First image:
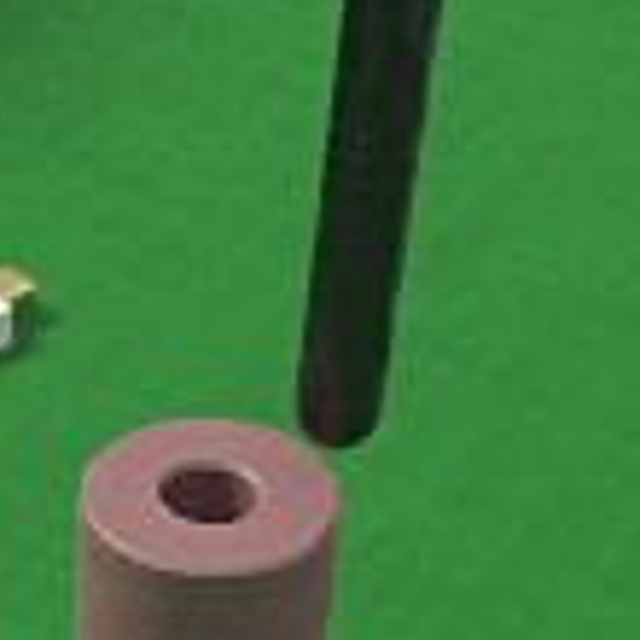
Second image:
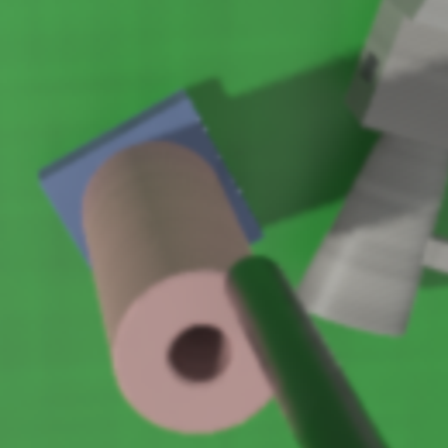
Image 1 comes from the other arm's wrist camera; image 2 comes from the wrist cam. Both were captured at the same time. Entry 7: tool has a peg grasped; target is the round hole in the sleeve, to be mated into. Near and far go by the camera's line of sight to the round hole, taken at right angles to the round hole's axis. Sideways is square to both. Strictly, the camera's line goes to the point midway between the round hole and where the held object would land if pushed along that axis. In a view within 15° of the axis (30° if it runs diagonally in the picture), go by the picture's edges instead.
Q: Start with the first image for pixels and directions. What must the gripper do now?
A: Move the peg 0.8 cm left and 0.6 cm toward the camera. Then slide it straight in.

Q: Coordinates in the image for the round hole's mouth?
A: [211, 491]

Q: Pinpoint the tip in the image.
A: [333, 441]

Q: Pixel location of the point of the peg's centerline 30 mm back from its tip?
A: [385, 55]

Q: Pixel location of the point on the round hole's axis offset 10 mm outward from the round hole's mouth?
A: [219, 373]

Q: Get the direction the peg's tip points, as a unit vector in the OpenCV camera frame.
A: [-0.02, 0.73, 0.68]

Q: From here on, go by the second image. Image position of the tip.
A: [249, 275]

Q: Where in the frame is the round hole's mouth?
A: [201, 354]

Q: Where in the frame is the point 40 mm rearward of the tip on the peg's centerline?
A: [331, 424]

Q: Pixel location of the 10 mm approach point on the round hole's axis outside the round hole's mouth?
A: [214, 392]

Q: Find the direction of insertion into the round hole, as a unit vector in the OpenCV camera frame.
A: [0.00, -0.38, 0.92]

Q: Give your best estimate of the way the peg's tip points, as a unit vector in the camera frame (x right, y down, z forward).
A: [-0.01, -0.35, 0.94]

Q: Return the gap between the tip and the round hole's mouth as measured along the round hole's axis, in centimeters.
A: 0.1 cm

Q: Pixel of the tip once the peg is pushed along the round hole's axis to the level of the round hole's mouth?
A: [248, 273]

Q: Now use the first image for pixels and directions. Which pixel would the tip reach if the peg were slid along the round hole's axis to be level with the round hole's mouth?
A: [332, 451]

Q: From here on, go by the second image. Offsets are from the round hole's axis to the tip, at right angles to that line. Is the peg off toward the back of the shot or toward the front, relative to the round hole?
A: Toward the front
